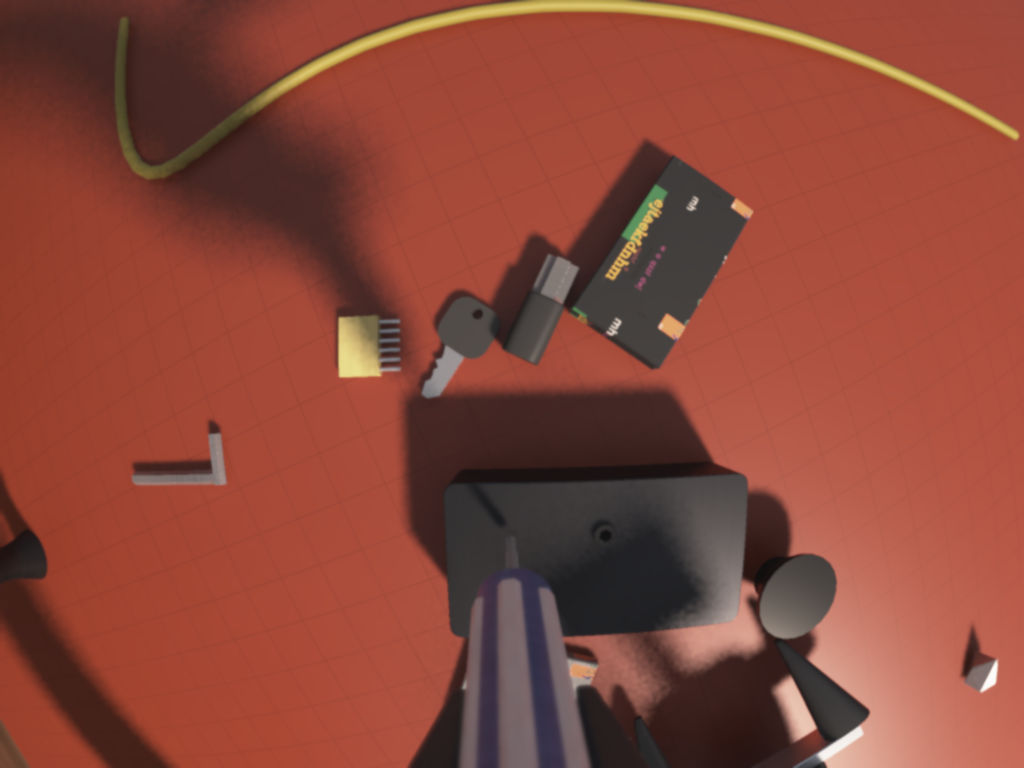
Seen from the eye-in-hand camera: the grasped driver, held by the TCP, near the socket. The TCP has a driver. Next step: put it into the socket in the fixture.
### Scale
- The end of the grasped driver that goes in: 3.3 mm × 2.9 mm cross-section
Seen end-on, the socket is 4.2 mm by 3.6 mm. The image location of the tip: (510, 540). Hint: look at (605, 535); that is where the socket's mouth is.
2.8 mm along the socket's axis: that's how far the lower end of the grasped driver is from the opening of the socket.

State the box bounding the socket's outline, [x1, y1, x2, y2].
[599, 529, 611, 541]
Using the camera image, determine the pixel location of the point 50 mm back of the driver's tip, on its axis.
(516, 633)
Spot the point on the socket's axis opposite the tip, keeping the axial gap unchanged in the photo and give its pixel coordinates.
(606, 538)
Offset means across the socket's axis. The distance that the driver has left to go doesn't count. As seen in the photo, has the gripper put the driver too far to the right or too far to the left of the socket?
It has put it too far to the left.
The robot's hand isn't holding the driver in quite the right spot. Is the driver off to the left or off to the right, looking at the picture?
It's off to the left.
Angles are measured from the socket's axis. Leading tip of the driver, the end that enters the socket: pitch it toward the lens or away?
Away
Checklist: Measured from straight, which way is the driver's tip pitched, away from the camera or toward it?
The tip is pitched 7.8° toward the camera.
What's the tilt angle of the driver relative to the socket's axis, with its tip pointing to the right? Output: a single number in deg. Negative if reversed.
-1.5
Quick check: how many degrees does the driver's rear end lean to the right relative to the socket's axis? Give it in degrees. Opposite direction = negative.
1.5
